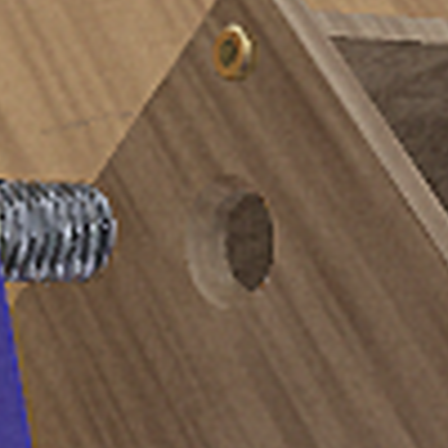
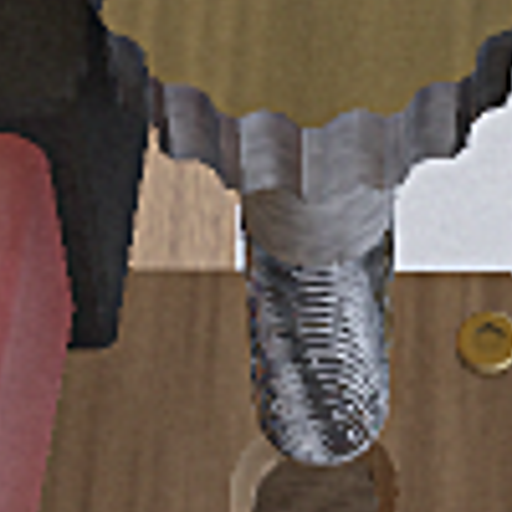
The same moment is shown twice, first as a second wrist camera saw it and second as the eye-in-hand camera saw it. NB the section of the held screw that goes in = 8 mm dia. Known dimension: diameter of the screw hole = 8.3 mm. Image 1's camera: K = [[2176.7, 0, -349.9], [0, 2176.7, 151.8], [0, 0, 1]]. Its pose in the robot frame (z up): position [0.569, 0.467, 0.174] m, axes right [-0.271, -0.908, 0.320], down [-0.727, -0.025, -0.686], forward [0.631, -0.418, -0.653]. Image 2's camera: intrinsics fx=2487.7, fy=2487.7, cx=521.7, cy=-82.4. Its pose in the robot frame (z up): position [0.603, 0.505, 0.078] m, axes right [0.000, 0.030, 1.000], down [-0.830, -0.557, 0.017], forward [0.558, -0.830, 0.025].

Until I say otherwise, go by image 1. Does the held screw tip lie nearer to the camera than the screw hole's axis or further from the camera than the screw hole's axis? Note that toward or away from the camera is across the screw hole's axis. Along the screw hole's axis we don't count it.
nearer

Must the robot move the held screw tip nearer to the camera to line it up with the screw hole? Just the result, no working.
no

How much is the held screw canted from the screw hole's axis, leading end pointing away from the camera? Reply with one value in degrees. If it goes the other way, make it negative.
2

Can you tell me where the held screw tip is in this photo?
(84, 233)

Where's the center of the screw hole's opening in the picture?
(228, 242)

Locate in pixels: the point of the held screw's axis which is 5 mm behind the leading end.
(31, 232)

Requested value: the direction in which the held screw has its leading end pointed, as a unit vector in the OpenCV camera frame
[0.89, 0.03, 0.45]

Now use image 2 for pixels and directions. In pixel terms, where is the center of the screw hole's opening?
(313, 492)

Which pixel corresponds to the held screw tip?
(321, 405)

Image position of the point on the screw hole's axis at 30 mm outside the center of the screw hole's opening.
(292, 290)

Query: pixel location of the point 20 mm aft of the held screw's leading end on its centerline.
(318, 261)

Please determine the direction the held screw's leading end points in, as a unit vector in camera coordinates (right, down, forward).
[-0.06, 0.54, 0.84]

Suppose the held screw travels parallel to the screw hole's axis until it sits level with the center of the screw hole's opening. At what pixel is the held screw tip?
(329, 495)

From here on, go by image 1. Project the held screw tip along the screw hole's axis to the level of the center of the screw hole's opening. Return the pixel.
(235, 234)
